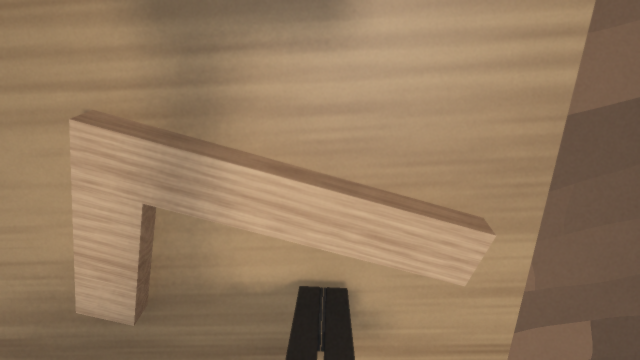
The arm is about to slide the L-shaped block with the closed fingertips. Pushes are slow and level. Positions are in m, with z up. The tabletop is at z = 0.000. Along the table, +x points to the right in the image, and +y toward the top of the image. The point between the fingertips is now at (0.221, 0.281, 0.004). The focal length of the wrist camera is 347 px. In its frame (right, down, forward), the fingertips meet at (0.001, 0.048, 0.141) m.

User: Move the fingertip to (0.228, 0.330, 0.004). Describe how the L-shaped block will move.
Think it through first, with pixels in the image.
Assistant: The push goes from (322, 297) to (342, 191).
In the image, it goes mostly up.
The center of mass is at (232, 218).
The push's line passes right of the center of mass.
Pushing up, right of the center of mass, turns it counterclockwise.
Answer: It slides, and turns counterclockwise by about 20° (seen from above).

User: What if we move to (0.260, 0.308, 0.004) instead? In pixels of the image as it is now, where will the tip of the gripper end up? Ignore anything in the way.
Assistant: (429, 245)

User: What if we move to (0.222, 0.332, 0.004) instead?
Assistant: (325, 186)

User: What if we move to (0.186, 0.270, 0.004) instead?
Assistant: (239, 314)

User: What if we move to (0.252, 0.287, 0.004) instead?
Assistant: (399, 289)
